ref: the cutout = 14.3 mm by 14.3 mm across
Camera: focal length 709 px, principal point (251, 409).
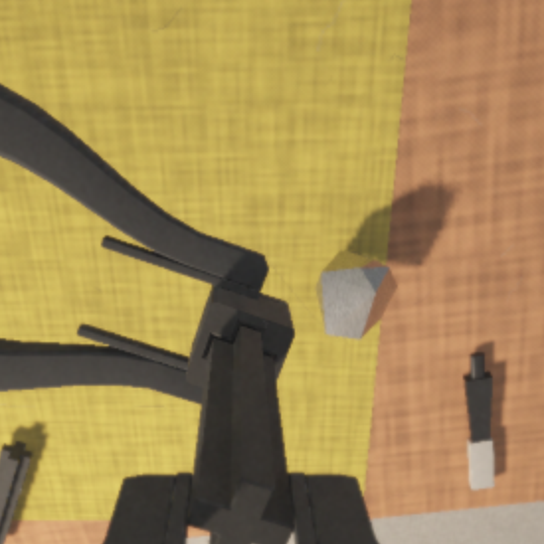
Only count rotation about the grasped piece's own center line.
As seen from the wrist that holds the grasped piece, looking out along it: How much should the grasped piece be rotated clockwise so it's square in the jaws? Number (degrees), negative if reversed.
-19
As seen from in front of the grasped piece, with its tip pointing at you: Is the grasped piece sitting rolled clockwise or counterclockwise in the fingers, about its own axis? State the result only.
Counterclockwise
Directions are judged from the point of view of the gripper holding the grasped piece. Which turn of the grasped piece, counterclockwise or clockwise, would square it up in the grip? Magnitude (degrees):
Counterclockwise, 19°
